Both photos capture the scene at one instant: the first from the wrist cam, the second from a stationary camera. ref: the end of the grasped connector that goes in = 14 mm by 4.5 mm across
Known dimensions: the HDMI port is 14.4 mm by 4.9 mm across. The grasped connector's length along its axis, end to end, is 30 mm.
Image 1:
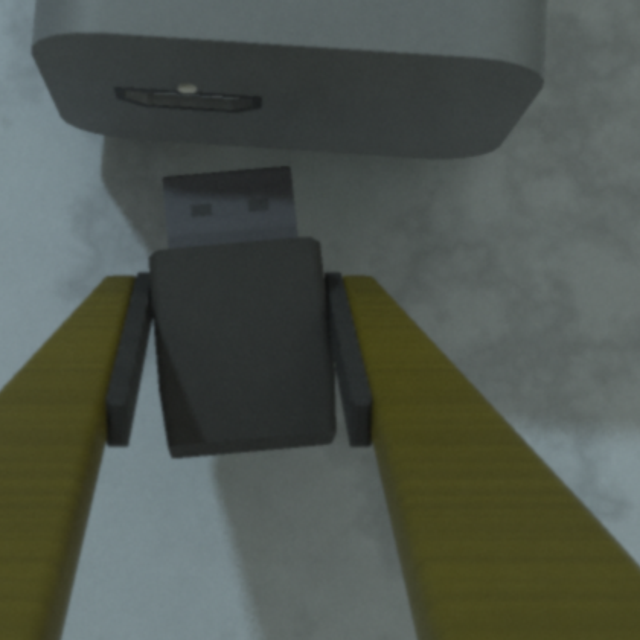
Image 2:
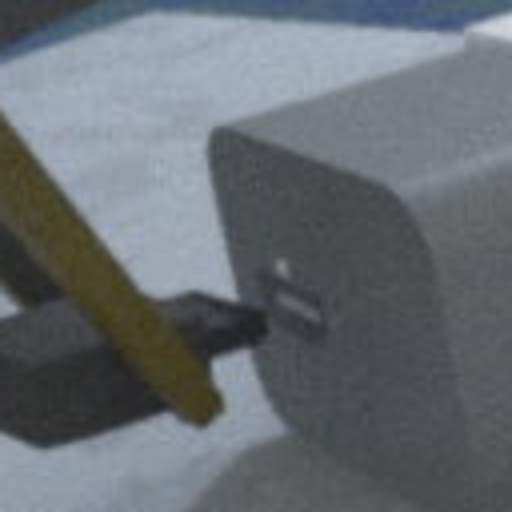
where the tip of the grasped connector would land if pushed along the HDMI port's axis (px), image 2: (306, 291)
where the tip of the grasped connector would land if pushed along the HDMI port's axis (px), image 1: (232, 94)

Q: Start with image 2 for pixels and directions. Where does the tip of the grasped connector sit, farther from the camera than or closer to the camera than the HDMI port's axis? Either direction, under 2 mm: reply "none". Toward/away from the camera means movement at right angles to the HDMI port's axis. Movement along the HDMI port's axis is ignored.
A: closer

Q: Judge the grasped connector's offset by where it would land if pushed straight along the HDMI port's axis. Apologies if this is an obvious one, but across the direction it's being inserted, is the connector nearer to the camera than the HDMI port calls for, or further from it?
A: nearer
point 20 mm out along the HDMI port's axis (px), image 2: (138, 366)
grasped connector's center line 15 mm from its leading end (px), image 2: (119, 353)
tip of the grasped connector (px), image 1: (226, 177)
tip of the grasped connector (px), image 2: (233, 318)
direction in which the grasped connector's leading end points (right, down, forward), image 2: [0.71, -0.28, 0.64]

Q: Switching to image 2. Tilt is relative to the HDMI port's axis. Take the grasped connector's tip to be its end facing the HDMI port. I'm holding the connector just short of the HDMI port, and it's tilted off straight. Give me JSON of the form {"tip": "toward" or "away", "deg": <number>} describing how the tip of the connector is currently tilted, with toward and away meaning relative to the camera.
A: {"tip": "away", "deg": 11}

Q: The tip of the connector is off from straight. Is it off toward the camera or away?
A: away

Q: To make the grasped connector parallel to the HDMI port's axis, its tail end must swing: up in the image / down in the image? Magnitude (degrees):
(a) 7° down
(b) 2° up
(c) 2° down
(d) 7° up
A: c

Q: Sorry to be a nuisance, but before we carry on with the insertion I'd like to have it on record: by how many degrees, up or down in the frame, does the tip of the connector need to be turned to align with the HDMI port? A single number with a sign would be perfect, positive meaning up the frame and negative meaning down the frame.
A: +2°
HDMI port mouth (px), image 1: (188, 100)

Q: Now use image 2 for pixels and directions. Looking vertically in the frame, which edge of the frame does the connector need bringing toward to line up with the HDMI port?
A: The bottom edge

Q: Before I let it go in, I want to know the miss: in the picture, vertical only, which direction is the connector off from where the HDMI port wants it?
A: Up
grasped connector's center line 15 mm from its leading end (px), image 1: (239, 308)
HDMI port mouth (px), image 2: (292, 309)

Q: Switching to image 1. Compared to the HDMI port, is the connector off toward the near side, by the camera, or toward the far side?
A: Toward the near side, 3.7 mm.

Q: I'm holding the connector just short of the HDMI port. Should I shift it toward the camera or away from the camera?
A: I should shift it away from the camera.

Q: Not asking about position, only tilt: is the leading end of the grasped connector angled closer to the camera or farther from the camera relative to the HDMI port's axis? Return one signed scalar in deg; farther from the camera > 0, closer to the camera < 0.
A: 7
